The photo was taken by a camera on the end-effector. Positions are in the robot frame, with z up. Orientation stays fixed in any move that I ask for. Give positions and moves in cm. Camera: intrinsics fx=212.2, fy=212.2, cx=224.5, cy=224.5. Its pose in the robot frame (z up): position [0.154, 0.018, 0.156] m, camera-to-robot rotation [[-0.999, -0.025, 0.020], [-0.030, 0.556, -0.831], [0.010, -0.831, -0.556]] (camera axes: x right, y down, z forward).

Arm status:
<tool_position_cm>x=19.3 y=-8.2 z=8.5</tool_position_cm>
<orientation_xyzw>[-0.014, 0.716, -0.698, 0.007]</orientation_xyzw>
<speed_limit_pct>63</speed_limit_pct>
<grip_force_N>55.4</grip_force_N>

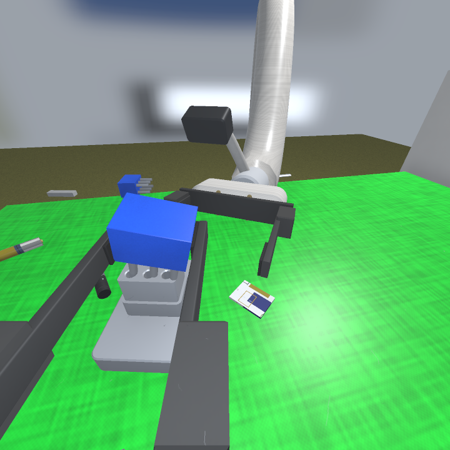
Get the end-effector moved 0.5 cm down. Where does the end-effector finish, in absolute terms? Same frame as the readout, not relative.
x=19.3 y=-8.2 z=8.0
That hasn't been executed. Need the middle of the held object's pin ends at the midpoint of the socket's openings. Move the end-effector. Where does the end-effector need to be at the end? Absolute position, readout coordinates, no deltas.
x=20.0 y=-9.0 z=7.6
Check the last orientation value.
[-0.014, 0.716, -0.698, 0.007]
